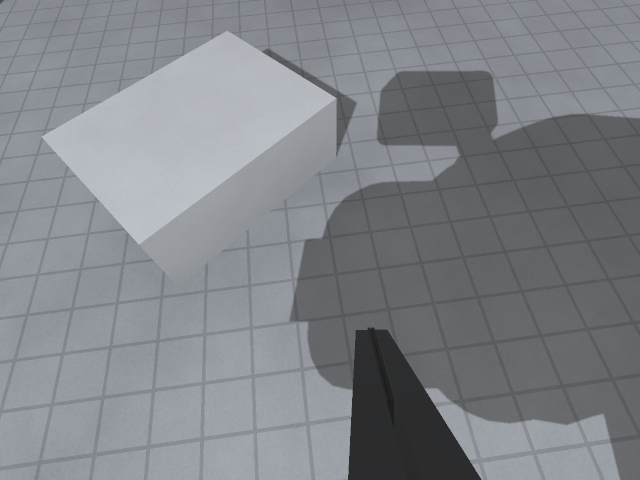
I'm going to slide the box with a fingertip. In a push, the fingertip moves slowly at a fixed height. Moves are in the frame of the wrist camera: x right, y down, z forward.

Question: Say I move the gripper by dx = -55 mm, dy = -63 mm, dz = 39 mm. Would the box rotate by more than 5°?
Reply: No.
